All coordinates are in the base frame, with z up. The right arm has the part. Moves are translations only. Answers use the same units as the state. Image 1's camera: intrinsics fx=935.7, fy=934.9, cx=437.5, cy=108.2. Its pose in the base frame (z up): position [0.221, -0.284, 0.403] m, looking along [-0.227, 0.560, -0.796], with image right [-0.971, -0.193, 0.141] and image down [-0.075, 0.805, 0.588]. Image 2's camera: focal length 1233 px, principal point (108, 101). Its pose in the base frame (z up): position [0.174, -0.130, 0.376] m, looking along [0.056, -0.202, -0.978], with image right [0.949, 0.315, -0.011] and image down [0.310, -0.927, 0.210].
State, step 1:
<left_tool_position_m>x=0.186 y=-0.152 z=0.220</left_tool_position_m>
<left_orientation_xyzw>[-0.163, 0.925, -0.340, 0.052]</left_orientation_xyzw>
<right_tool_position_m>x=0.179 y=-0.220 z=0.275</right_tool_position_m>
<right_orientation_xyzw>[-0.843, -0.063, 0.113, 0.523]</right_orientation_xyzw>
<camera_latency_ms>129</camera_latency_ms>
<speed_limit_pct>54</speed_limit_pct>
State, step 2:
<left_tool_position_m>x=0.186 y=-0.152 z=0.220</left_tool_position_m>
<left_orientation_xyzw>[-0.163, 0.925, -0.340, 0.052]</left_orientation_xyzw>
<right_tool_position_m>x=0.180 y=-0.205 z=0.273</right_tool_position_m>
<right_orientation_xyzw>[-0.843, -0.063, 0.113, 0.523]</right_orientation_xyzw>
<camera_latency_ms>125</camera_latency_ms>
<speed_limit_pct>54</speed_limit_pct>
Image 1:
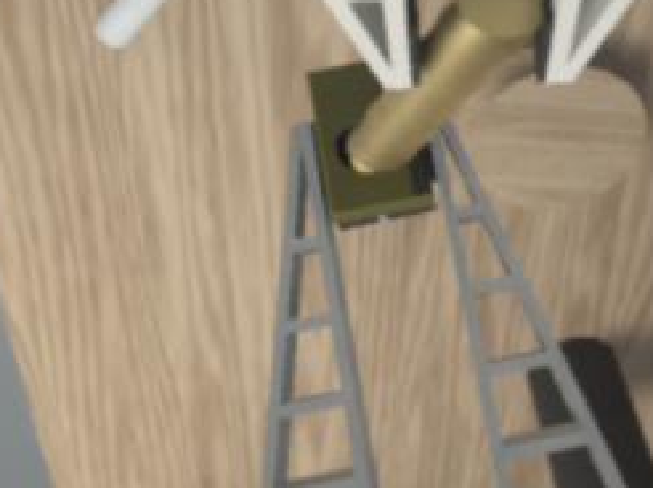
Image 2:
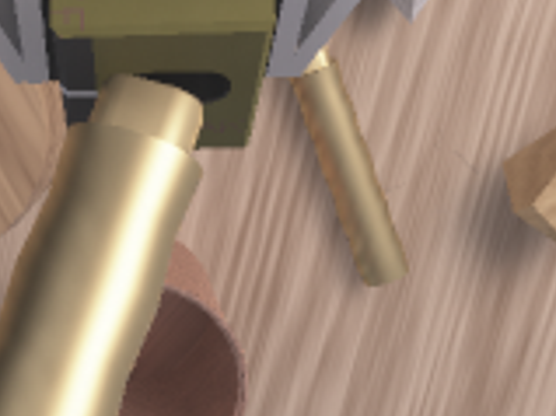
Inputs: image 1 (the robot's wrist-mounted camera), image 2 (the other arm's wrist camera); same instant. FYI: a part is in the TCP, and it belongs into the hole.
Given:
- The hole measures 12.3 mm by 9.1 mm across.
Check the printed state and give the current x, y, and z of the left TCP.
x=0.186 y=-0.152 z=0.220

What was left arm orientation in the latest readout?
[-0.163, 0.925, -0.340, 0.052]

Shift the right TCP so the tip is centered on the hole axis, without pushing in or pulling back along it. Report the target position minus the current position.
x=0.003 y=-0.001 z=-0.002
